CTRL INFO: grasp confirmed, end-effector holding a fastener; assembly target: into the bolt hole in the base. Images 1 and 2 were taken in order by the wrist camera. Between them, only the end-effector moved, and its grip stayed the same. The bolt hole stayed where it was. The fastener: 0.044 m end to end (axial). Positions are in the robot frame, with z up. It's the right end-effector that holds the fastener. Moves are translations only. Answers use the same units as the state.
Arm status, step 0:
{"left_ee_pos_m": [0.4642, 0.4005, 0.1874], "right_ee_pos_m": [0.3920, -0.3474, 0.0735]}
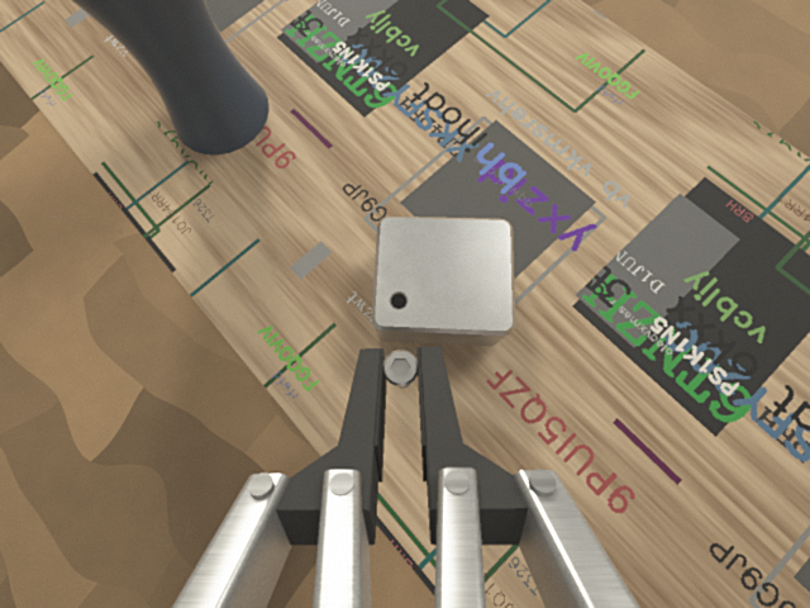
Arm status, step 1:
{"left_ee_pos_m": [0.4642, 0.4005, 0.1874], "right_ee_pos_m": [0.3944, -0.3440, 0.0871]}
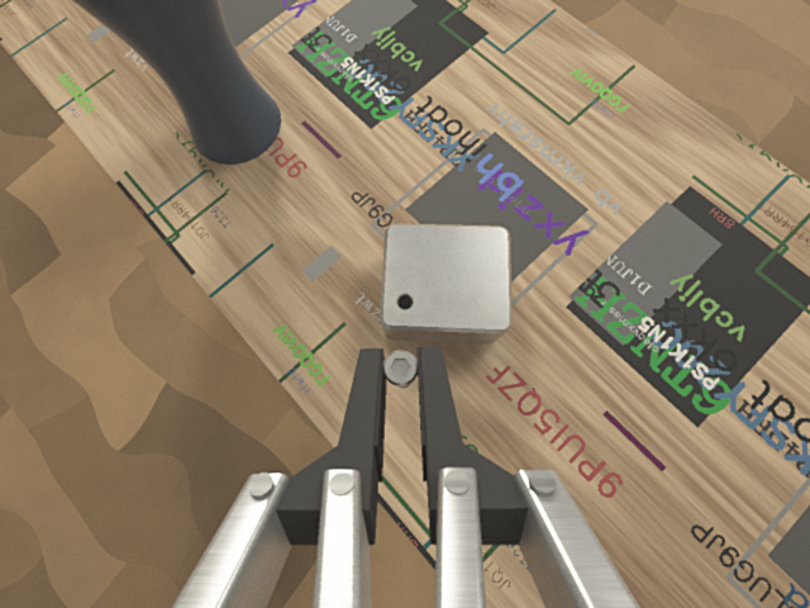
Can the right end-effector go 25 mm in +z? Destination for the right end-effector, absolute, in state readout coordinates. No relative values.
[0.3944, -0.3440, 0.1121]
